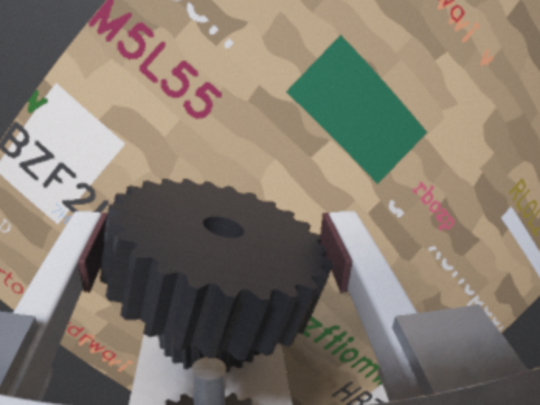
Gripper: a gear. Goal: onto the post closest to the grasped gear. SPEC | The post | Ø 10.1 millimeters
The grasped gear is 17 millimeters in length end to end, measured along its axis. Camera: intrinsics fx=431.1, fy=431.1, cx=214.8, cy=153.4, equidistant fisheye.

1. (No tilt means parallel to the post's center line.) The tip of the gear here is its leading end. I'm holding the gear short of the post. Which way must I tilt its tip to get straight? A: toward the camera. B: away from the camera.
A

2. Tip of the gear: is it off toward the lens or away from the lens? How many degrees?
Away from the lens, 2°

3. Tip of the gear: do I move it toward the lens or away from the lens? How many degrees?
Toward the lens, 2°

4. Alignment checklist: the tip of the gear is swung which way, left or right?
left

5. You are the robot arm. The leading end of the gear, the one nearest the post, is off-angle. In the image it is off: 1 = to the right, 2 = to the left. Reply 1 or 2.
2
